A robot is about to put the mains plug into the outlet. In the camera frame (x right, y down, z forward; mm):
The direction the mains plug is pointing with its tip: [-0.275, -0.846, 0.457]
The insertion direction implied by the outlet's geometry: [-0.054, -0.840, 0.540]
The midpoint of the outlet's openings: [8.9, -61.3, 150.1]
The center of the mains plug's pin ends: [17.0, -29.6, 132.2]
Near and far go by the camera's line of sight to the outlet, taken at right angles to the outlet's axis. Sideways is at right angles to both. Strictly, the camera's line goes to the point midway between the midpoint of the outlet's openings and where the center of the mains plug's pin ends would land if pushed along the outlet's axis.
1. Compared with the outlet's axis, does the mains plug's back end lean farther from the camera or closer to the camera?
farther

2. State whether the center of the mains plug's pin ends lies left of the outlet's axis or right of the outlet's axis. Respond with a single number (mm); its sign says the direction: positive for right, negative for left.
+5.6

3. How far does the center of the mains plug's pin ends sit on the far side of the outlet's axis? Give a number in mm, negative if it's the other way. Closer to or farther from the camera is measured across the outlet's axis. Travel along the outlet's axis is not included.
+3.2

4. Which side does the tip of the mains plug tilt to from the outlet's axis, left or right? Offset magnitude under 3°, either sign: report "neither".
left
